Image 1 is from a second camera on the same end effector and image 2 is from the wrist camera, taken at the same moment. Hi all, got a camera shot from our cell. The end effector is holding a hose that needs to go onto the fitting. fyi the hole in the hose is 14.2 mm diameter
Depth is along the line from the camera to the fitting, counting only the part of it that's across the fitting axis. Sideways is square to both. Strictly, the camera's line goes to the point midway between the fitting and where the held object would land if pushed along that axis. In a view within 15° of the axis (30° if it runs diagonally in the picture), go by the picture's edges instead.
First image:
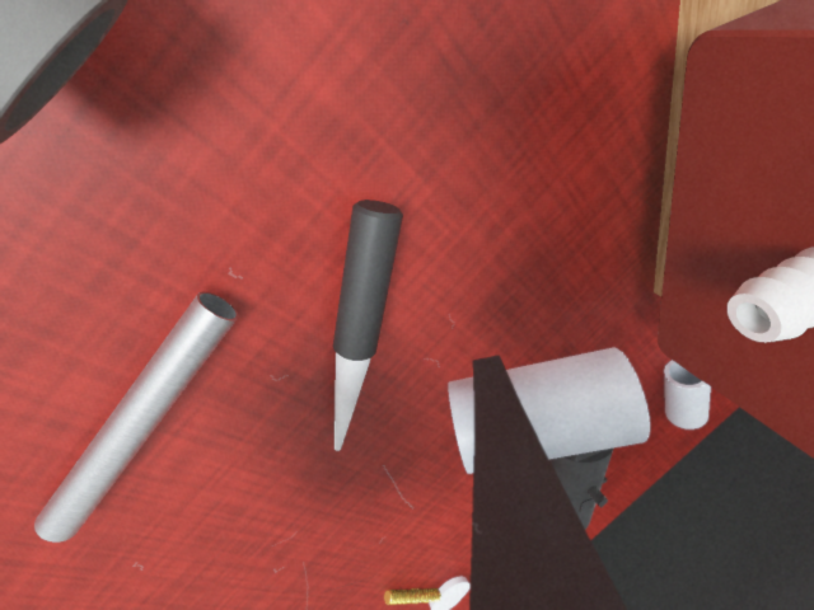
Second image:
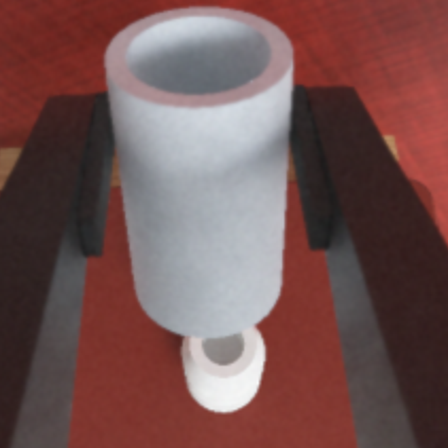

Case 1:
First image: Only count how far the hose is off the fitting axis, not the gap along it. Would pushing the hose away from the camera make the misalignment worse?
Yes

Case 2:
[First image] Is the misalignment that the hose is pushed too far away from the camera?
Yes

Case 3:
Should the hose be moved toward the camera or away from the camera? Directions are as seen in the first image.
toward the camera

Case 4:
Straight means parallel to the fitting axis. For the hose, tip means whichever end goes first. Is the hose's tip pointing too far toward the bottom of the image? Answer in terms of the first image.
Yes

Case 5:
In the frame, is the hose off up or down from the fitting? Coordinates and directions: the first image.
down

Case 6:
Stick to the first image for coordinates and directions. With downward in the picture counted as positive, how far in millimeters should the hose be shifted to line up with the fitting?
-1 mm

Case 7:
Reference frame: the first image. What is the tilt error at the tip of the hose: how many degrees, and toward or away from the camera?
11° toward the camera

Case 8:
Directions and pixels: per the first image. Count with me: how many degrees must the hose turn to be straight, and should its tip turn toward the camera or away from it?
11 degrees, away from the camera.
